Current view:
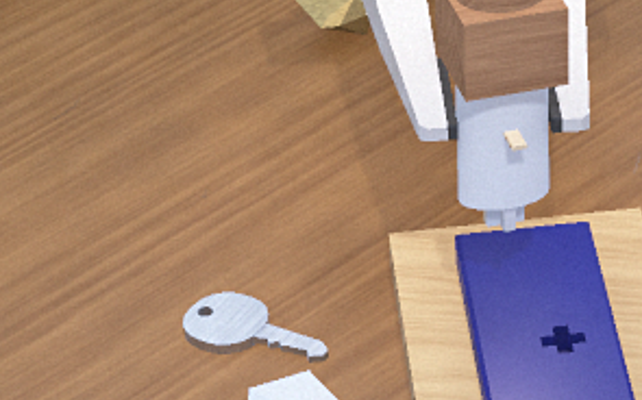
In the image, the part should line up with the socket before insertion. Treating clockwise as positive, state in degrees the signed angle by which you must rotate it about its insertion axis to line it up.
+10°
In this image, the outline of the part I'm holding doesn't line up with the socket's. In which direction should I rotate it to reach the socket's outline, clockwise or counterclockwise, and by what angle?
Clockwise, 10°.
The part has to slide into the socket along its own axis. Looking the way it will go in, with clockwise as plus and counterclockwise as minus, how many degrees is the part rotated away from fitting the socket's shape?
-10°
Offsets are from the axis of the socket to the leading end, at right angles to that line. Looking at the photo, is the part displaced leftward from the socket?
Yes
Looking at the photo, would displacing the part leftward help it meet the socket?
No
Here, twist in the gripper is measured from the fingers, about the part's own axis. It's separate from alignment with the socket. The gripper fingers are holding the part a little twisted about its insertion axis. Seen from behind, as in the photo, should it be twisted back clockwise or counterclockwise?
Clockwise
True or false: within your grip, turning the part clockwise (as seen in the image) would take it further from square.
False
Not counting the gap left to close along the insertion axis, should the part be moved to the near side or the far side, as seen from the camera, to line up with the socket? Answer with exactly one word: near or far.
near
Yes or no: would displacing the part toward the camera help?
Yes
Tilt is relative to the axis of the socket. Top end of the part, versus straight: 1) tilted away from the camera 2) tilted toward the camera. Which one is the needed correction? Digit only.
2
